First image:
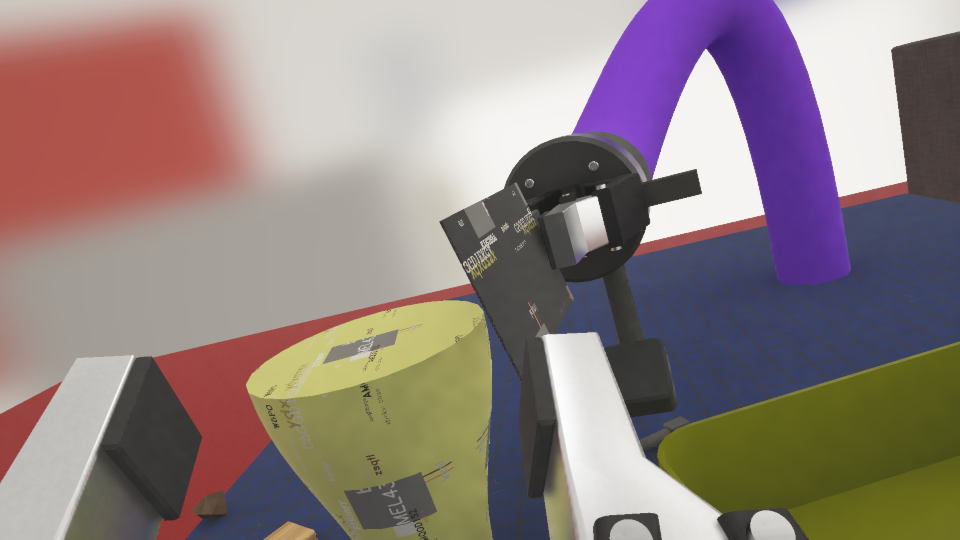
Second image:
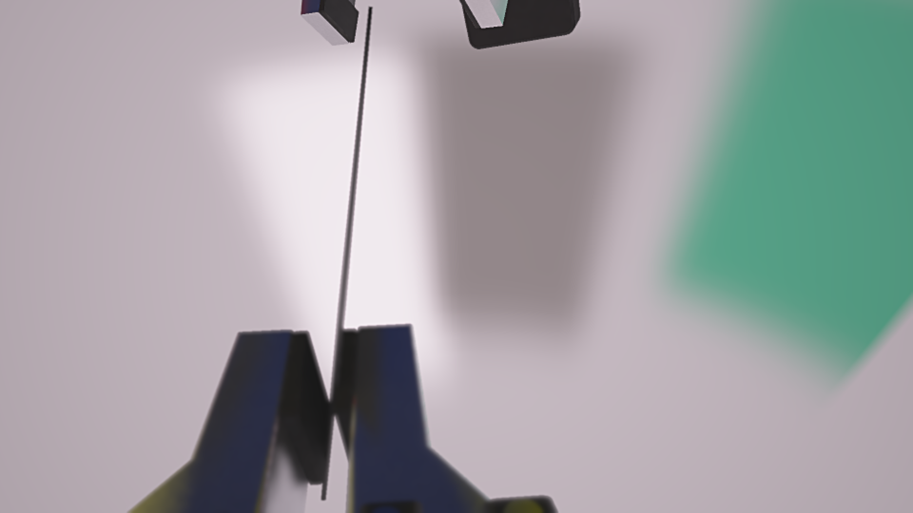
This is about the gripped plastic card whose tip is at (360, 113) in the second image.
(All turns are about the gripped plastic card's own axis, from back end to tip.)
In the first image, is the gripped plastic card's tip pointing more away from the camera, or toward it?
Toward
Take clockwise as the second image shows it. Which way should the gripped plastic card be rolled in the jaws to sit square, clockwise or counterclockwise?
Counterclockwise
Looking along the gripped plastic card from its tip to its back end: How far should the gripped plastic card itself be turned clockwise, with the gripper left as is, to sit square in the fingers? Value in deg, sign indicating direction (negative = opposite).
11
